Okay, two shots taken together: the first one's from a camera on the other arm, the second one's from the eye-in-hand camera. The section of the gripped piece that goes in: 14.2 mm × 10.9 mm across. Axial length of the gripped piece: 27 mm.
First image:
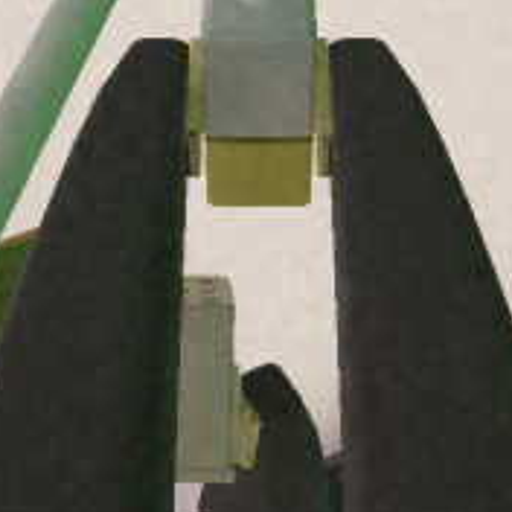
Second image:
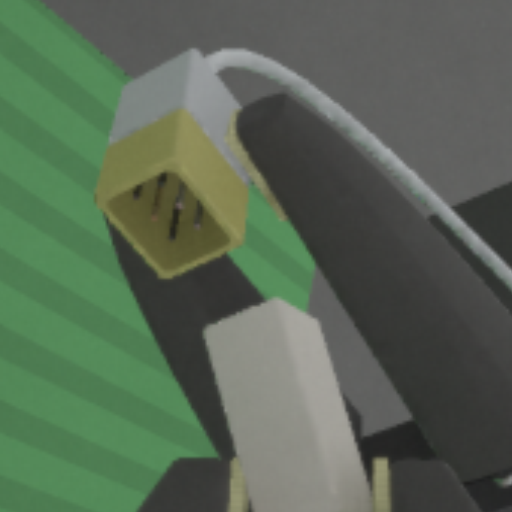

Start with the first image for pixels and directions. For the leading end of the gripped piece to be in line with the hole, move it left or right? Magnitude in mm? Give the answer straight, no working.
9.6 mm right

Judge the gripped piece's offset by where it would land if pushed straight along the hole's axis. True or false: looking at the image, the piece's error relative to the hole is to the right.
False

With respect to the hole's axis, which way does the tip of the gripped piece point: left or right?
right

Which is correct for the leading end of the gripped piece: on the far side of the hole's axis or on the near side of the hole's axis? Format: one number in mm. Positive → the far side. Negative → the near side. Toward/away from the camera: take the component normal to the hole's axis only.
-9.9

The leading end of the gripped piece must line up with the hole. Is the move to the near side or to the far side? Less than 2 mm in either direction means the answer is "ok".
far side

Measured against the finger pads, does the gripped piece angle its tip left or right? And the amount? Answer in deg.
17° right

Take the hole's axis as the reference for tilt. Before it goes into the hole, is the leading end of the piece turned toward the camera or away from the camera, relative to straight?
away

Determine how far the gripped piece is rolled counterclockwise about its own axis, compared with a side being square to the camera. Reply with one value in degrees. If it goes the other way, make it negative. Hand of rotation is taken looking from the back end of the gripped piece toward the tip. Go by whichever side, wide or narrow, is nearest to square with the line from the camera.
-2

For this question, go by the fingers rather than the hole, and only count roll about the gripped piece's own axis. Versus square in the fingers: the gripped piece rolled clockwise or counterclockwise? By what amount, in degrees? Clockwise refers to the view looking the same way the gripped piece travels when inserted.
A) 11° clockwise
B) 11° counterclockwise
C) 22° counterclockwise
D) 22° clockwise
C

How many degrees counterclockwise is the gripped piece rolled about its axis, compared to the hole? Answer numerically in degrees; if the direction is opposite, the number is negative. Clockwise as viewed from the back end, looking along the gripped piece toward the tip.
-5

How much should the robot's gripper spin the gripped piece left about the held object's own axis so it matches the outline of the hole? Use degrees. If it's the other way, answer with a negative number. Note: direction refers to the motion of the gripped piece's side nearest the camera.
5

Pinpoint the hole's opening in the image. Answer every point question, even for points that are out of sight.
[258, 163]

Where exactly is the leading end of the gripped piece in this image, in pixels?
[193, 289]

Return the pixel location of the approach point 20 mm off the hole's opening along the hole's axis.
[258, 258]

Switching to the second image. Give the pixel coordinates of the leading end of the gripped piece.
[261, 324]

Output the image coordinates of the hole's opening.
[168, 222]

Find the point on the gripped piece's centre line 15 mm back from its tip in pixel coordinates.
[293, 435]

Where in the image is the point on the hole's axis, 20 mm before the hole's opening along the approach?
[151, 325]

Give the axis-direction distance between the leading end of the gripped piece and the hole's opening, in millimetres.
15.1

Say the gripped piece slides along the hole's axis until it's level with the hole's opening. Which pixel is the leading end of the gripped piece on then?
[267, 247]

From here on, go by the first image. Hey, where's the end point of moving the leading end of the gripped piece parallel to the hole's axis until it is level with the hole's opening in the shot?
[189, 217]

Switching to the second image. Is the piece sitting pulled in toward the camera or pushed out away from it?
Pushed out away from the camera, 2.2 mm.

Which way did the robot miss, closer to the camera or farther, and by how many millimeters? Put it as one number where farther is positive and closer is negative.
+2.2 mm
